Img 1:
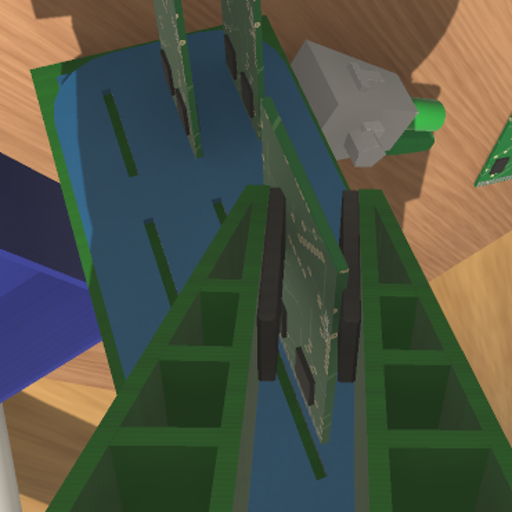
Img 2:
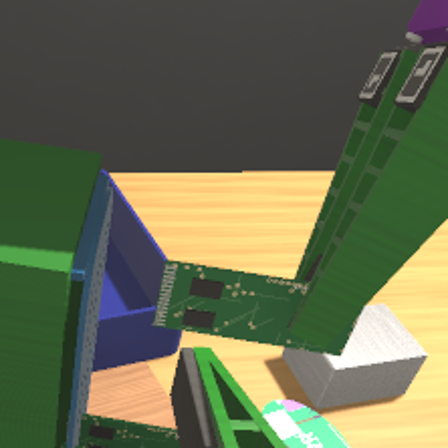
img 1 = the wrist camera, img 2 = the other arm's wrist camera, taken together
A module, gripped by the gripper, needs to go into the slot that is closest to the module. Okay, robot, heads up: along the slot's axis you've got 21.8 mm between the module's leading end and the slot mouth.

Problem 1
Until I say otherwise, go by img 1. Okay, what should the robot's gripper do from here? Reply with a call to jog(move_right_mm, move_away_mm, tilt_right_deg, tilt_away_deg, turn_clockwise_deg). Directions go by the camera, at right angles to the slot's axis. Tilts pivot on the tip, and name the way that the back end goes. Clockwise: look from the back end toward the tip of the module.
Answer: jog(0.0, 0.1, 0, 0, 0)
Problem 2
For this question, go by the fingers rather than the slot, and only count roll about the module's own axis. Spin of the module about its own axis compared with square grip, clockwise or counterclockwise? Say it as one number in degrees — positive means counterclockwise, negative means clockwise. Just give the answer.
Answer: 22.7
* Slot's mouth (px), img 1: [297, 412]
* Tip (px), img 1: [297, 373]
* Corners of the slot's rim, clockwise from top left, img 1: [268, 352], [278, 349], [327, 476], [316, 480]
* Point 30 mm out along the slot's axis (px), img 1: [298, 356]
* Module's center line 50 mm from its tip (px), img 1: [300, 244]
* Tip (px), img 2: [158, 293]
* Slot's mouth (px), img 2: [97, 284]
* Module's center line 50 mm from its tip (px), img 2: [303, 317]
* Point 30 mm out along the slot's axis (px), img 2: [182, 297]
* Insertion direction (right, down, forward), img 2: [-0.99, -0.16, 0.06]
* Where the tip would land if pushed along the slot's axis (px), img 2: [97, 283]
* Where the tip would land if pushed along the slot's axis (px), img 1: [297, 412]
